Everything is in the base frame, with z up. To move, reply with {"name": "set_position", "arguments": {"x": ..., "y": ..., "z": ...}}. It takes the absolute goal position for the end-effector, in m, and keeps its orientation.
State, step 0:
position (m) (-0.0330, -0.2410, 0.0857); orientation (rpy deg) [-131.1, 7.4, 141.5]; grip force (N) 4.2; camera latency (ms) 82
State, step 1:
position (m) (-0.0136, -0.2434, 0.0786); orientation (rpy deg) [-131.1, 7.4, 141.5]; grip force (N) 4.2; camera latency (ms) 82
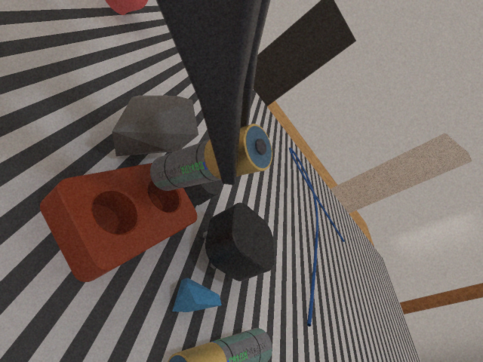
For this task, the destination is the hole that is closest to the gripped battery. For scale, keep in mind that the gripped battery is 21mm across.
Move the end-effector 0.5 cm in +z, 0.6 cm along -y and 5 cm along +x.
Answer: {"name": "set_position", "arguments": {"x": 0.0364, "y": -0.2494, "z": 0.0836}}
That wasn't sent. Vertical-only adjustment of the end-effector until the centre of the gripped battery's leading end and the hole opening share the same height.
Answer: {"name": "set_position", "arguments": {"x": -0.0136, "y": -0.2434, "z": 0.0684}}
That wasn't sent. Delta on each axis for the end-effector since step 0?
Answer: (0.0194, -0.0024, -0.0071)
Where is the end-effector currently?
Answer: (-0.0136, -0.2434, 0.0786)
